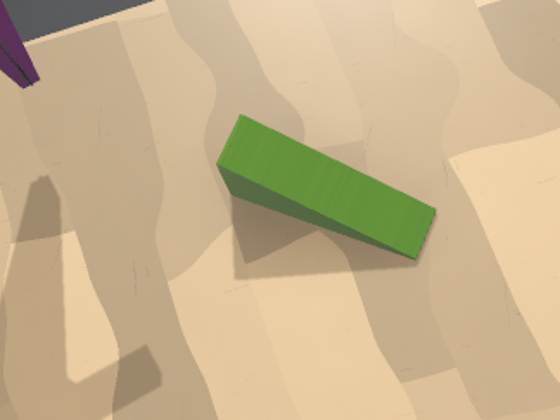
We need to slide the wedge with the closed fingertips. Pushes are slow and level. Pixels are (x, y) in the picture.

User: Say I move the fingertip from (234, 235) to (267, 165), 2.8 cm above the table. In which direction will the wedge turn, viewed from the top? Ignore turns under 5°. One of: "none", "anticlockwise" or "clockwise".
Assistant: clockwise
